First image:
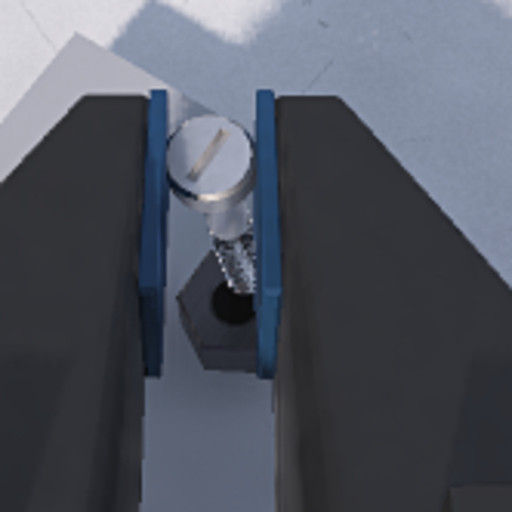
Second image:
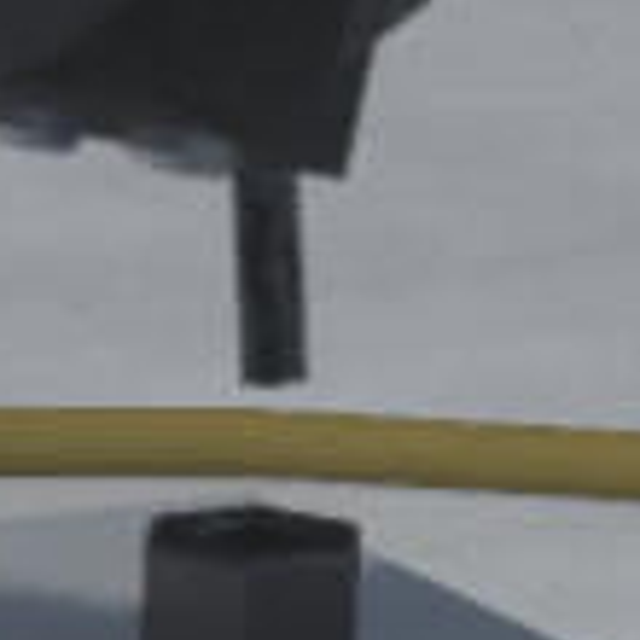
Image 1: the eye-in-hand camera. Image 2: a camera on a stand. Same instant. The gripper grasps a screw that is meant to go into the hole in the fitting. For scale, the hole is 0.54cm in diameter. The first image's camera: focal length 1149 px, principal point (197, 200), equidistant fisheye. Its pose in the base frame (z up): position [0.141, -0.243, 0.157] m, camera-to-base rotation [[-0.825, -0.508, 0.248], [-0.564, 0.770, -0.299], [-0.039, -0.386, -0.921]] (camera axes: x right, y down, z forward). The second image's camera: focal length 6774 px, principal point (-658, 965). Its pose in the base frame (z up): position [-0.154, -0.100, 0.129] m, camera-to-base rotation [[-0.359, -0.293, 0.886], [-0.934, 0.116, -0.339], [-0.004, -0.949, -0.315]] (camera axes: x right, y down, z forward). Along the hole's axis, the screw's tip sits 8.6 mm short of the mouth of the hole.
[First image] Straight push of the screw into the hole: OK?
No. Tilt the screw's upper end 6 degrees right, pivoting on its tip. Shift the screw 1 mm left. Then slide it straight in.
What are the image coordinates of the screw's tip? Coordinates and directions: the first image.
(246, 277)
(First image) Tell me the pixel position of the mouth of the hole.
(235, 299)
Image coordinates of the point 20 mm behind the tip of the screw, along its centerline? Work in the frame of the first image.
(223, 204)
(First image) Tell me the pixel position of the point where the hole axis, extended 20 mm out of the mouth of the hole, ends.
(234, 235)
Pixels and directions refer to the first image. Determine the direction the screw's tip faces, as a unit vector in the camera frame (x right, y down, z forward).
[0.14, 0.38, 0.91]
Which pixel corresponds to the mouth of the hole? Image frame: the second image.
(253, 532)
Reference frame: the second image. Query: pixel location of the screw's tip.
(274, 382)
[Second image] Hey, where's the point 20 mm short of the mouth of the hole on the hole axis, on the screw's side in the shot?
(267, 171)
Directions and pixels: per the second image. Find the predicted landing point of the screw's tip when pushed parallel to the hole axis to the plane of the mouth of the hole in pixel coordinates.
(268, 536)
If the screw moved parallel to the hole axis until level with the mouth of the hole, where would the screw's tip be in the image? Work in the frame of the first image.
(245, 302)
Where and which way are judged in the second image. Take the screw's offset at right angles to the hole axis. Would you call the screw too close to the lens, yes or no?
Yes
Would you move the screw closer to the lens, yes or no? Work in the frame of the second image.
No
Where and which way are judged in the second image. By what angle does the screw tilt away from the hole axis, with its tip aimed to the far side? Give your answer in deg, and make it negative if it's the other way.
-3
